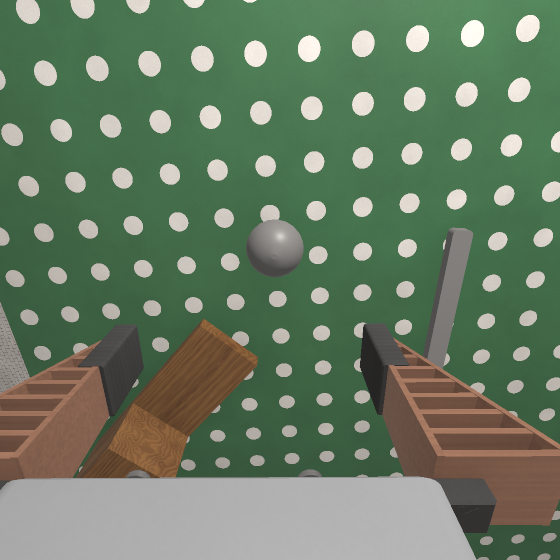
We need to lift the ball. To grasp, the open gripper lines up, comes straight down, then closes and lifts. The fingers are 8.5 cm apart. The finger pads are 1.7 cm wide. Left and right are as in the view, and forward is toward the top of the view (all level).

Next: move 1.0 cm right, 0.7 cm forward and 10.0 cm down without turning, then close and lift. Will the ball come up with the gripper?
No

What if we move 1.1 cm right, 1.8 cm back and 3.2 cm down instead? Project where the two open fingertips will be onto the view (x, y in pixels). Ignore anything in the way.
(193, 344) and (366, 343)
